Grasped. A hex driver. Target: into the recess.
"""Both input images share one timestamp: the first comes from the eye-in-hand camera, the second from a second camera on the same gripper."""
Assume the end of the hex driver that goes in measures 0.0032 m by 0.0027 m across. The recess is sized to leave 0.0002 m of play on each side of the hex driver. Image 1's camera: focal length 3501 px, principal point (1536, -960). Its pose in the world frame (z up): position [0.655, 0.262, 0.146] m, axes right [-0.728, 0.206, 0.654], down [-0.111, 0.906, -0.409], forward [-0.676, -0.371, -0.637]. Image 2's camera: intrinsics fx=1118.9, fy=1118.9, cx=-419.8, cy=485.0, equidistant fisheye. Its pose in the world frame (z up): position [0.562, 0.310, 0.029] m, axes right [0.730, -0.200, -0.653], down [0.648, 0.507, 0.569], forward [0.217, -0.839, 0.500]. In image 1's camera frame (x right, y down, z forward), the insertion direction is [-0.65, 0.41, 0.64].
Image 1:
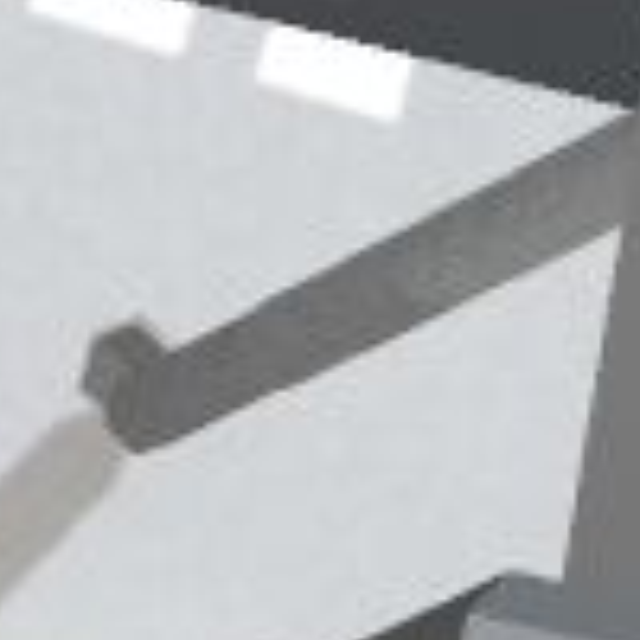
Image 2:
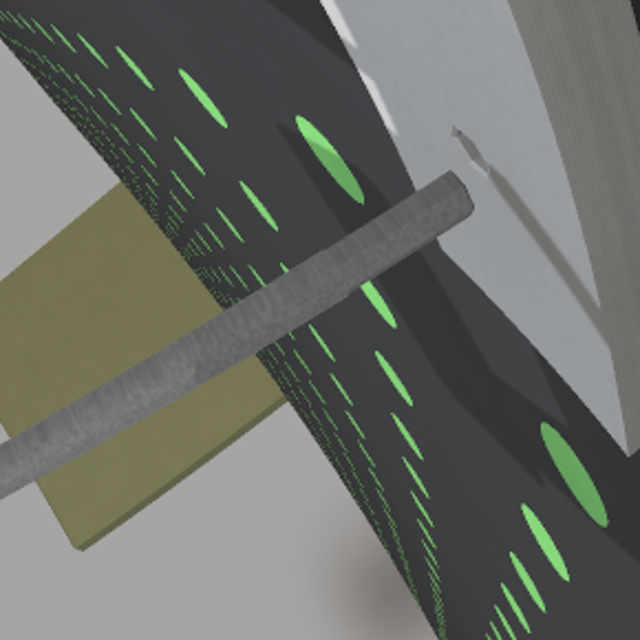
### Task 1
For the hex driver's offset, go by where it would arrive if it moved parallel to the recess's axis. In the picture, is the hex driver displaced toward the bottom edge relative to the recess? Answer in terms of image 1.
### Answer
Yes

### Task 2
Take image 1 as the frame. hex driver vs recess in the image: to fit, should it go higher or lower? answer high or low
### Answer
high

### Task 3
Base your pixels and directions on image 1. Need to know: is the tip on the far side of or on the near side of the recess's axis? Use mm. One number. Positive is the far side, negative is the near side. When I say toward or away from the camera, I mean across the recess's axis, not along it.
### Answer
-1.0

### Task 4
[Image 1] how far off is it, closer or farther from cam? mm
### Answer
closer, 1.0 mm

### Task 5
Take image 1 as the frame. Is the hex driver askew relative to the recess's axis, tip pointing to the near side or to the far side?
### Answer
near side

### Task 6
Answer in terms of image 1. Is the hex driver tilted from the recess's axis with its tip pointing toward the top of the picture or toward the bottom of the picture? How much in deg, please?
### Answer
3° down

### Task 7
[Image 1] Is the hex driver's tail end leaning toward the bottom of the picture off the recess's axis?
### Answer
no
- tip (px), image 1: (141, 413)
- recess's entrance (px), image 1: (129, 369)
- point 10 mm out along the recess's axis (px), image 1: (240, 322)
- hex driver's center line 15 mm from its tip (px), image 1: (354, 305)
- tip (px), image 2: (462, 191)
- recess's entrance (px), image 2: (470, 153)
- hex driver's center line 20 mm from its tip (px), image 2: (202, 354)
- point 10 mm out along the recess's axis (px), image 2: (358, 248)
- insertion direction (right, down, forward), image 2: [0.65, -0.57, -0.50]
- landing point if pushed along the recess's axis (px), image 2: (489, 168)
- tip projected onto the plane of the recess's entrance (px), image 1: (116, 423)

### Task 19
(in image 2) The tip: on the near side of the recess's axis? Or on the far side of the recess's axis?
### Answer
near side

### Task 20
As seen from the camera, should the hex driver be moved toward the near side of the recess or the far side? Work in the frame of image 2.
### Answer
far
